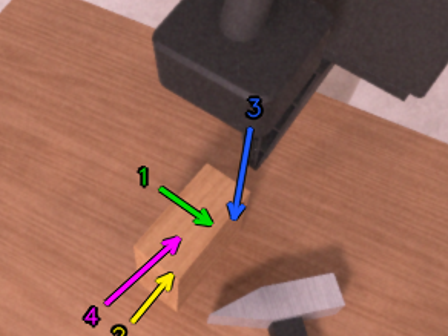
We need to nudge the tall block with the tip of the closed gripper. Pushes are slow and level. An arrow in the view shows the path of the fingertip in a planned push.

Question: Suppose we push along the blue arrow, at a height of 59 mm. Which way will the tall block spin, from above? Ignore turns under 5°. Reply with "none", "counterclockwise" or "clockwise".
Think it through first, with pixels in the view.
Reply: The push goes from [250, 129] to [234, 217].
In the view, it goes mostly down.
The center of mass is at [191, 240]. Projected to the push's height, it's at [193, 222].
The push's line passes right of the center of mass.
Pushing down, right of the center of mass, turns it clockwise.
Answer: clockwise
